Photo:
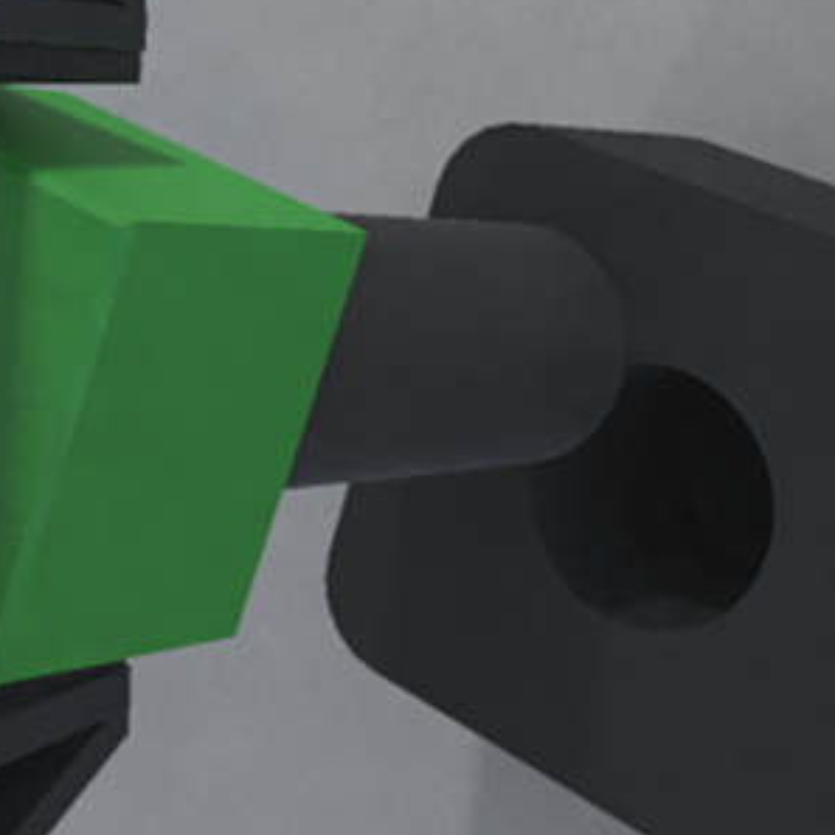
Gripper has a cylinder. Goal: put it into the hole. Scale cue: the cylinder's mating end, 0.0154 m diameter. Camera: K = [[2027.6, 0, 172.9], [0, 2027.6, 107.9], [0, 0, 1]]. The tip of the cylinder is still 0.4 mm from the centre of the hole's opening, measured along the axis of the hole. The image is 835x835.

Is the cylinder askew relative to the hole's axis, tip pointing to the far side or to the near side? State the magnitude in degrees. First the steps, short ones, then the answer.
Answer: If it were straight, the cylinder would be seen about 31° from end-on
It's seen about 30° from end-on
Its tail end leans 31 - 30 = 1° to the near side, so its tip points to the far side
Final answer: 1 deg to the far side
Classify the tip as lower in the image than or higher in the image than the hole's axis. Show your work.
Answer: Tip at (518, 342), hole at (647, 496)
Gap along the axis ≈ 0.4 mm
Pushed straight in, it lands at (521, 342)
Its miss has a component of 170.7 px toward the top of the picture
Scale that way ≈ 16.01 px/mm
Offset = 170.7 / 16.01 = 10.7 mm
Final answer: Higher
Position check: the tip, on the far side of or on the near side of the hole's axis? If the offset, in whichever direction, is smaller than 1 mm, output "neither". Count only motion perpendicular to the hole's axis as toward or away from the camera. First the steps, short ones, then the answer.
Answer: Tip at (518, 342), hole at (647, 496)
Gap along the axis ≈ 0.4 mm
Pushed straight in, it lands at (521, 342)
Its miss has a component of 96.1 px to the far side
Scale that way ≈ 13.95 px/mm
Offset = 96.1 / 13.95 = 6.9 mm
Final answer: Far side
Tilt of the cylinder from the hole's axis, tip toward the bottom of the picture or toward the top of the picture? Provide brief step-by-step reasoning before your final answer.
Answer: Tip at (518, 342)
30 mm back along its center line: (231, 349)
If it were straight, that would be at (230, 366)
The difference has a component of 17.1 px toward the top of the picture
At about 18.78 px/mm, that's 17.1 / 18.78 = 0.9 mm
Its tail end leans asin(0.9 / 30) = 2° that way, so its tip points toward the bottom of the picture
Final answer: Down
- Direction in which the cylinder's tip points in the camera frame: [0.64, 0.08, 0.76]
